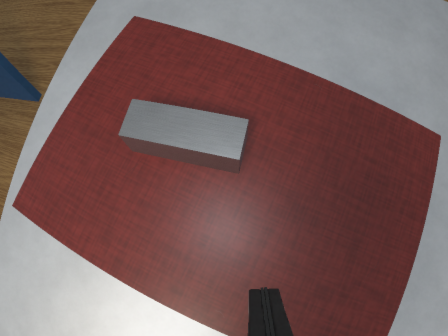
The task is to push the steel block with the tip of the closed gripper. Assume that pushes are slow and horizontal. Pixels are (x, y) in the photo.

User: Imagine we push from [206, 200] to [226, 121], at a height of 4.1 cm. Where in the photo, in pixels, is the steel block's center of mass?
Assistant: [185, 136]

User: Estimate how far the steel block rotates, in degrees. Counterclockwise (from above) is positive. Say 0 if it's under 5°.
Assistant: 31
